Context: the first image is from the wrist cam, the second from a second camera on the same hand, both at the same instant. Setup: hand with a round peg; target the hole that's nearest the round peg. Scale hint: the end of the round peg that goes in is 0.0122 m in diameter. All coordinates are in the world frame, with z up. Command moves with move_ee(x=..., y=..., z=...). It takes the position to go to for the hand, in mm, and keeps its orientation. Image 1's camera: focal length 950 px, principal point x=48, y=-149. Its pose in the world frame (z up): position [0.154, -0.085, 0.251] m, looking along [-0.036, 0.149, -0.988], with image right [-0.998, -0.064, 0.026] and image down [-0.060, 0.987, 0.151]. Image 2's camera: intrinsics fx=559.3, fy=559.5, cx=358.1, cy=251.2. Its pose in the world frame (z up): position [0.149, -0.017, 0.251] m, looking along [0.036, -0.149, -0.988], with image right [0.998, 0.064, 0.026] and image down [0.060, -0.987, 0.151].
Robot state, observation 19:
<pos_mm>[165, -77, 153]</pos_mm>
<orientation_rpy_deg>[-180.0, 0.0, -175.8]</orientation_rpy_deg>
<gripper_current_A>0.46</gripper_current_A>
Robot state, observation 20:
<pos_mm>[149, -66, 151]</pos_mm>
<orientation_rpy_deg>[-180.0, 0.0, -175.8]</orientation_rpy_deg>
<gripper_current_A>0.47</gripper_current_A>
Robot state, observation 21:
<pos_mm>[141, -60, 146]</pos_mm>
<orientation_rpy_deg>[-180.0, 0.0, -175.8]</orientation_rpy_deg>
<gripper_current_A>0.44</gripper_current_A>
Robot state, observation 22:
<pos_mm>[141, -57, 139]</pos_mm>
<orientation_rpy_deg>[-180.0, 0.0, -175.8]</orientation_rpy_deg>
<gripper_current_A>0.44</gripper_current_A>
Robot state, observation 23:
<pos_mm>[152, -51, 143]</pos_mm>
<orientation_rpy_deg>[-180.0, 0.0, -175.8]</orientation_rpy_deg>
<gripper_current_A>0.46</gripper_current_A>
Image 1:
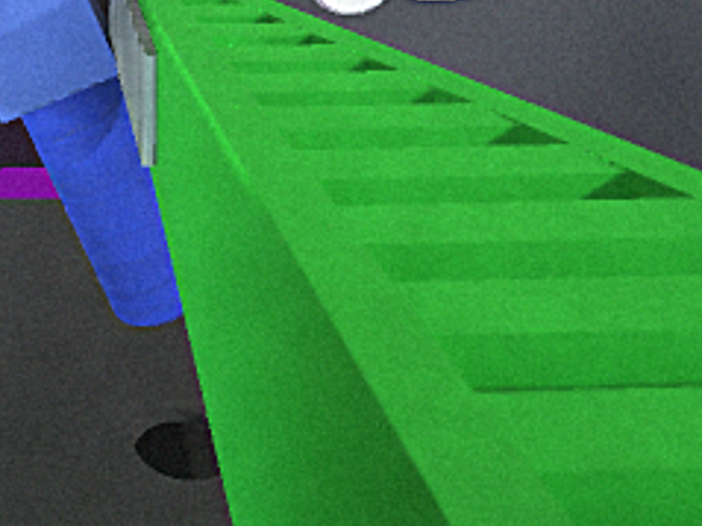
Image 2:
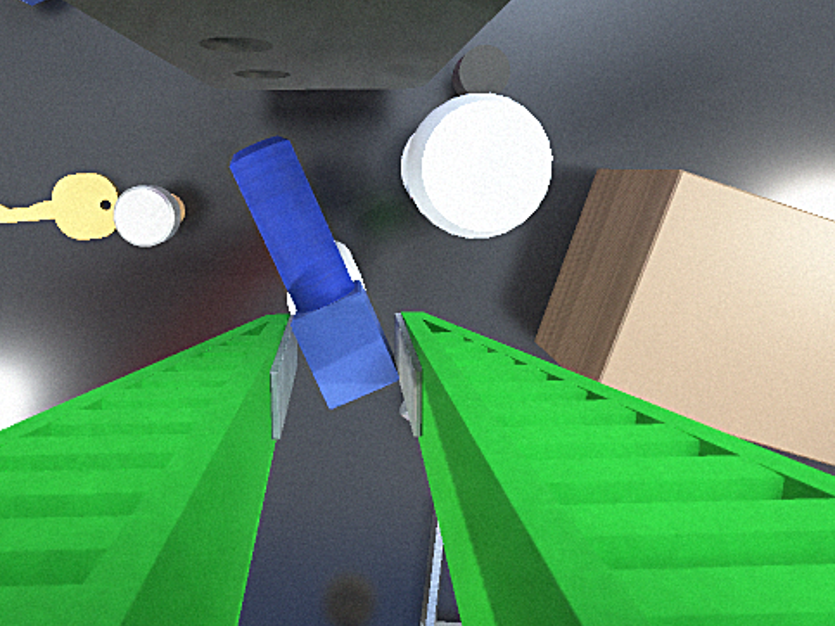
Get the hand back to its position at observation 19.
move_ee(x=165, y=-77, z=153)
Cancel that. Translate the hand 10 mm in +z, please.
move_ee(x=152, y=-51, z=153)
